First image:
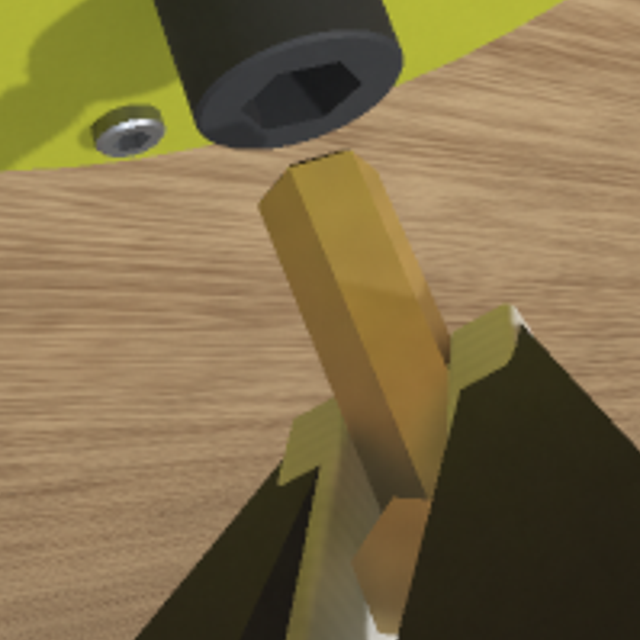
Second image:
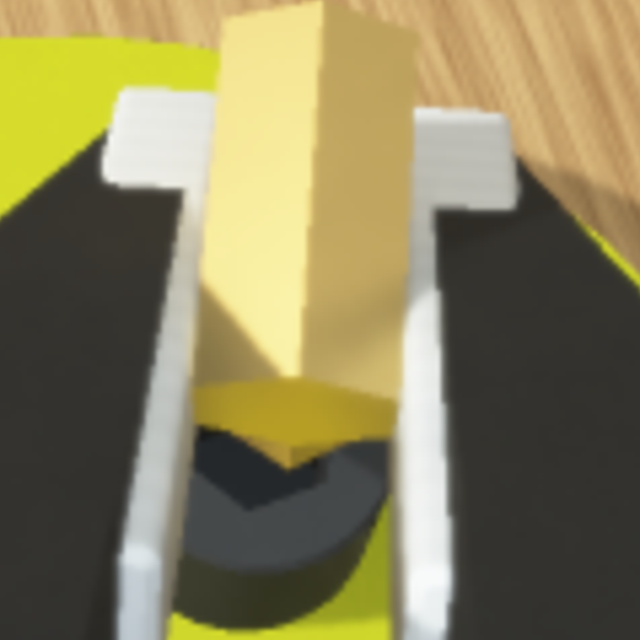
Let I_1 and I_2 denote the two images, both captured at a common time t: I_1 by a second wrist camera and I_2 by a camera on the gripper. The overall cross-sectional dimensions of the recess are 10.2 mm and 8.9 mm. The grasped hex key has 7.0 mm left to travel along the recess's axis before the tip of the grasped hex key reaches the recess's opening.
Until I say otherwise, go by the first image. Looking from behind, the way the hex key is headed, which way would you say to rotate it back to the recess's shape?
Clockwise.
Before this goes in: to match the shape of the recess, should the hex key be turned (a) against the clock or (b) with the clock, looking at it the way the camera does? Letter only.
b
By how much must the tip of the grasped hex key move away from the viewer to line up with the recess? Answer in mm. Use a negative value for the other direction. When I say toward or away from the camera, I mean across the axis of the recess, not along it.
-0.6
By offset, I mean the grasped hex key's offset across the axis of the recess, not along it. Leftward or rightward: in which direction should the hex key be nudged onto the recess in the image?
Rightward
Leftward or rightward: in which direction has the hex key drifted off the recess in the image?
Leftward
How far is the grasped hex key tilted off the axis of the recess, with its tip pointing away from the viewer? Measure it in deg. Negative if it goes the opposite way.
5
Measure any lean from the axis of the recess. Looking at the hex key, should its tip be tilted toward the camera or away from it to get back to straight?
toward
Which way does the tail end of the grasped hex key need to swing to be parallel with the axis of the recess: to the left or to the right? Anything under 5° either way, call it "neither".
neither
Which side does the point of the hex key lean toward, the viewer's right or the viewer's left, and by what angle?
The viewer's left, 3°
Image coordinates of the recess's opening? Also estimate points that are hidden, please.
(302, 96)
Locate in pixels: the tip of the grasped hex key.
(315, 181)
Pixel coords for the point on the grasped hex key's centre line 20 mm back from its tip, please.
(409, 404)
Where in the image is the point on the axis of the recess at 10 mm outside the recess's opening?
(342, 207)
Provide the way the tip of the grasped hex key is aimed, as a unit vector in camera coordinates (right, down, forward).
[-0.37, -0.86, 0.35]
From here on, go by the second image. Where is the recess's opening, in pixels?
(259, 430)
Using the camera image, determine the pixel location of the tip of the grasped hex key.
(294, 388)
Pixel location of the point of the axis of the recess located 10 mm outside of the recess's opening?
(275, 369)
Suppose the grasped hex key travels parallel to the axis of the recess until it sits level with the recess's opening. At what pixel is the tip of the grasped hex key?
(282, 430)
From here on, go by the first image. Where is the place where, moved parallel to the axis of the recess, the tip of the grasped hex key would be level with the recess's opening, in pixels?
(287, 105)
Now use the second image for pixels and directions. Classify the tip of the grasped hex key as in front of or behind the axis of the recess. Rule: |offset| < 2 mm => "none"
none
